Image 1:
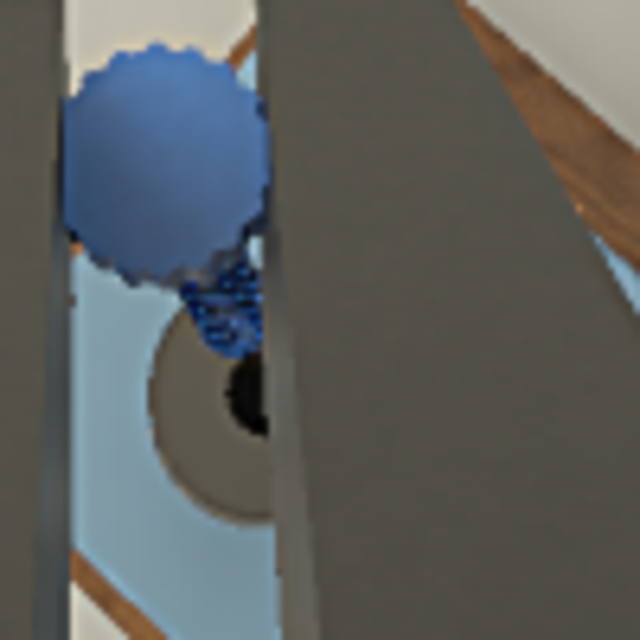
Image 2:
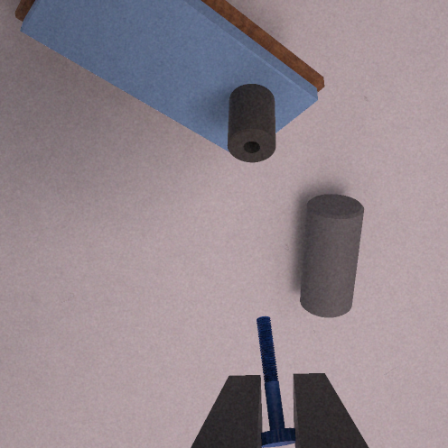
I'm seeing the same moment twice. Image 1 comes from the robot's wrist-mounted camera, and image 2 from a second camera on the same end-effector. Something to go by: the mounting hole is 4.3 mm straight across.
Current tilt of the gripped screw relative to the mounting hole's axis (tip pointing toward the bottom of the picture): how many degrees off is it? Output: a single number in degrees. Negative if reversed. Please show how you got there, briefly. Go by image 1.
Tip at (234, 318)
20 mm back along its center line: (175, 193)
If it were straight, that would be at (247, 267)
The difference has a component of 75.3 px toward the top of the picture
At about 32.44 px/mm, that's 75.3 / 32.44 = 2.3 mm
Its rear end leans asin(2.3 / 20) = 7° that way, so its tip points toward the bottom of the picture
So: 7
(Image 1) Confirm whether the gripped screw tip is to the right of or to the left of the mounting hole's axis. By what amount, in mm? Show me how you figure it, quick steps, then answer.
Tip at (234, 318), mounting hole at (266, 392)
Gap along the axis ≈ 47.7 mm
Pushed straight in, it lands at (216, 393)
Its miss has a component of 50.4 px to the left
Scale that way ≈ 19.39 px/mm
Offset = 50.4 / 19.39 = 2.6 mm
So: left, 2.6 mm
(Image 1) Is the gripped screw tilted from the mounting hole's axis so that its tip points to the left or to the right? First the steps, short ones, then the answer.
Tip at (234, 318)
20 mm back along its center line: (175, 193)
If it were straight, that would be at (247, 267)
The difference has a component of 71.4 px to the left
At about 31.07 px/mm, that's 71.4 / 31.07 = 2.3 mm
Its rear end leans asin(2.3 / 20) = 7° that way, so its tip points to the right
So: right
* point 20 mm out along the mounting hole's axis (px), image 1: (279, 366)
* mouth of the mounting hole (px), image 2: (251, 147)
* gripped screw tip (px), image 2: (263, 318)
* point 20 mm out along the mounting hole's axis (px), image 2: (251, 210)
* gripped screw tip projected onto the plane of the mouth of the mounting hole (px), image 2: (262, 147)
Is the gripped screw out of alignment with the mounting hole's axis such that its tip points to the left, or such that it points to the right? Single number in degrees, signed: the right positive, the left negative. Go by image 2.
-7
